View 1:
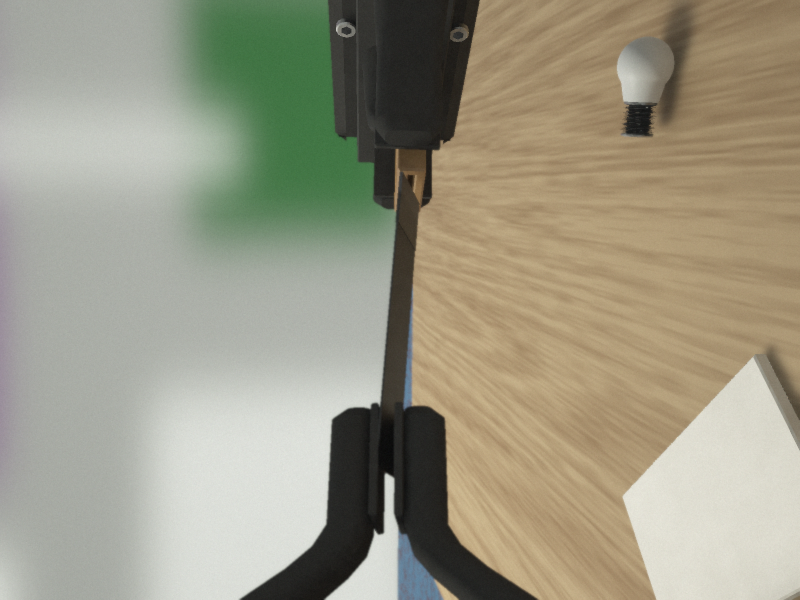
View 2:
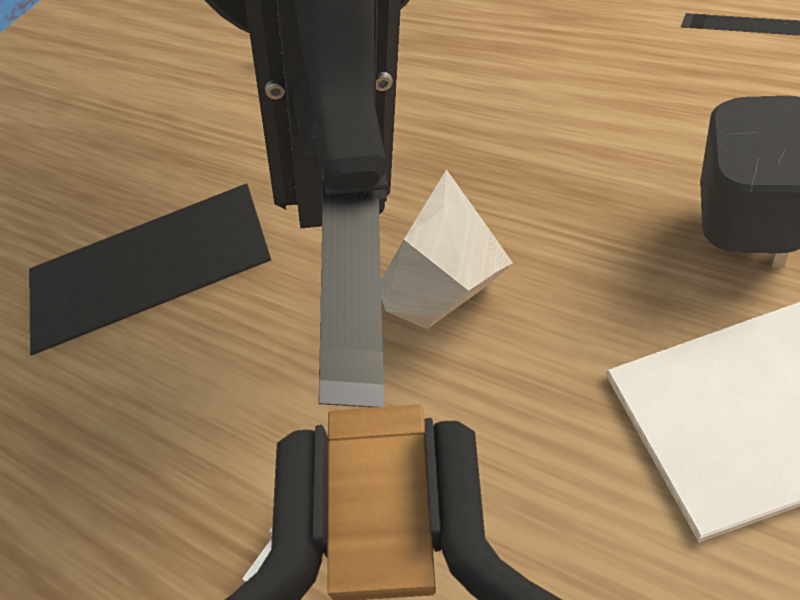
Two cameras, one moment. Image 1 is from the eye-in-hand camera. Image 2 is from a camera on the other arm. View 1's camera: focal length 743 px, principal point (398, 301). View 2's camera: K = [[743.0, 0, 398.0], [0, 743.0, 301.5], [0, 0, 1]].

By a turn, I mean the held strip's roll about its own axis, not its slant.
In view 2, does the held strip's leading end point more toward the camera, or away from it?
toward

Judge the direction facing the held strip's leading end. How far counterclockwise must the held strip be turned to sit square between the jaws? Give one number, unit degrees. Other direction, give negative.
+12

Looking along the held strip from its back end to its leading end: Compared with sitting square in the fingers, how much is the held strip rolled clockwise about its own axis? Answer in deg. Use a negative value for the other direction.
-12

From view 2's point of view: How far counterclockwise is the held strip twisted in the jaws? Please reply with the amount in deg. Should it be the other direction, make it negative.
-12

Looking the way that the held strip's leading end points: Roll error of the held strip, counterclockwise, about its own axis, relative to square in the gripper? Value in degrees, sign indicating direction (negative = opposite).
+12
